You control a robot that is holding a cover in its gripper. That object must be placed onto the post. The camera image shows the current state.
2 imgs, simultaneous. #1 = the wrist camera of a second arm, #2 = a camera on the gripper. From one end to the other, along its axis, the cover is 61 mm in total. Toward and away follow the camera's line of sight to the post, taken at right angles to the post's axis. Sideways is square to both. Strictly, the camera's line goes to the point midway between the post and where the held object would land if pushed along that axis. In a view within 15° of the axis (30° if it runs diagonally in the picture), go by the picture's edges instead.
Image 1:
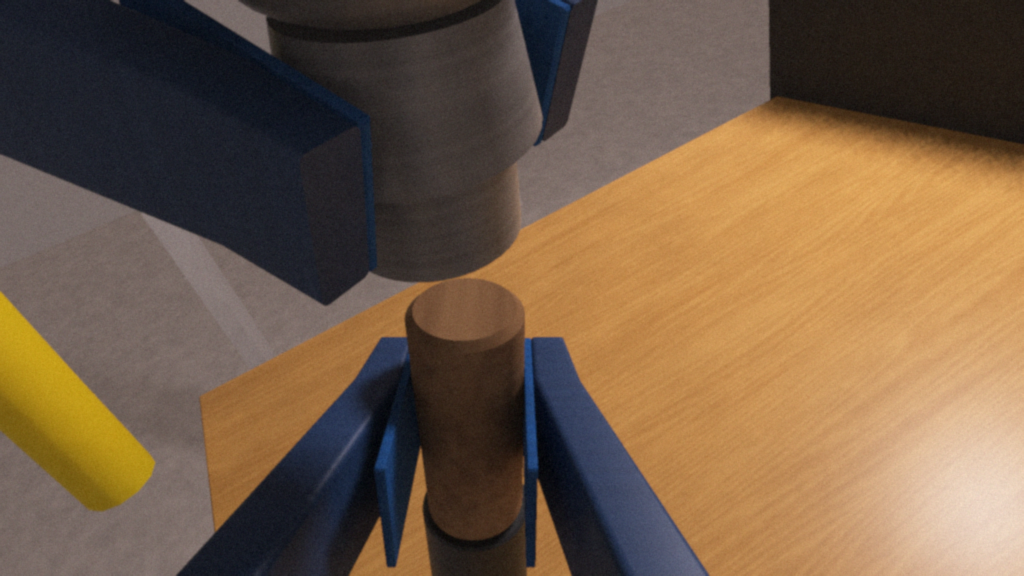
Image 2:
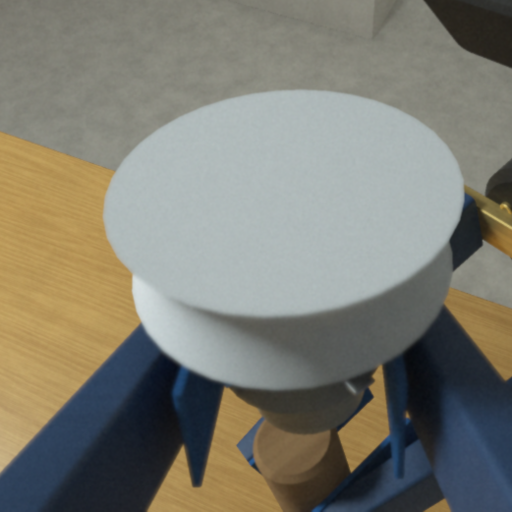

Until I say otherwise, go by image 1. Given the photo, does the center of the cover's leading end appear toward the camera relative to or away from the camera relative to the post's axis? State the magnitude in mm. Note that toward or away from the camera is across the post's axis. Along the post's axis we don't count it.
toward, 7.4 mm

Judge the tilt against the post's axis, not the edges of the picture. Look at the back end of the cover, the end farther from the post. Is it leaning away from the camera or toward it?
Toward it

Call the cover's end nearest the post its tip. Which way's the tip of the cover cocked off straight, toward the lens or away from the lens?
Away

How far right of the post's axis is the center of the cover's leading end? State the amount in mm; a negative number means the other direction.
-3.9

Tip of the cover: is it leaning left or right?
Right.

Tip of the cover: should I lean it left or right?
Left.
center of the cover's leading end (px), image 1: [435, 227]
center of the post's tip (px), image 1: [464, 307]
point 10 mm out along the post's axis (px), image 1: [462, 261]
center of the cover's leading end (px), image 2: [308, 383]
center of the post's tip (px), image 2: [293, 438]
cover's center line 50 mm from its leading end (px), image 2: [292, 225]
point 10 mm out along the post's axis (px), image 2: [285, 418]
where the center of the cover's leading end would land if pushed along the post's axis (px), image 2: [324, 426]
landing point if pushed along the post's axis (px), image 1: [444, 334]

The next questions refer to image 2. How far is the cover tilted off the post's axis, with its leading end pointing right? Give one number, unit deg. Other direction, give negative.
-7

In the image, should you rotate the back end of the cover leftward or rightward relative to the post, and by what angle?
Leftward, 7°

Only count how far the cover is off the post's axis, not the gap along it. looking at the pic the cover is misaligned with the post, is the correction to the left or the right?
to the left
